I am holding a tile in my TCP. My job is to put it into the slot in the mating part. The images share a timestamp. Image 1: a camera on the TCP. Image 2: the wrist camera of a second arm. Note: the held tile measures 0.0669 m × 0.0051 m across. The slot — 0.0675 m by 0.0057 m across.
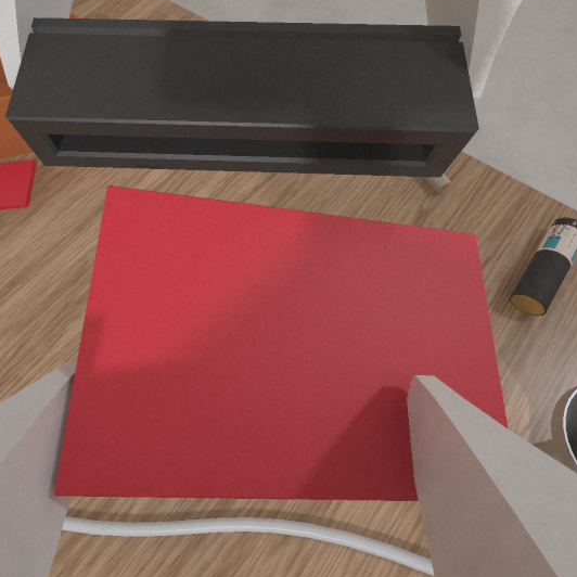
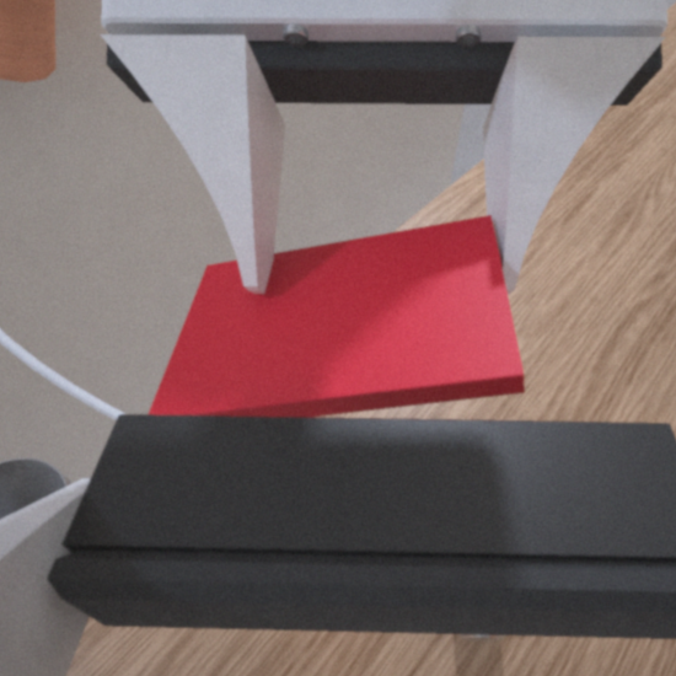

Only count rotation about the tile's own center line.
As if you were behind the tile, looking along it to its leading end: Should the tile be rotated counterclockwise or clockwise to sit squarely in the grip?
Counterclockwise
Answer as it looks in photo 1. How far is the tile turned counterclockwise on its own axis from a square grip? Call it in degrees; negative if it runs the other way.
-13
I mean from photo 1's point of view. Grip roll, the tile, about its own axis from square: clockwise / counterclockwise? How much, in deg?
13 degrees clockwise
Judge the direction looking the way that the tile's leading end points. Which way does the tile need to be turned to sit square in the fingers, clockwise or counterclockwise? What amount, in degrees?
13 degrees counterclockwise
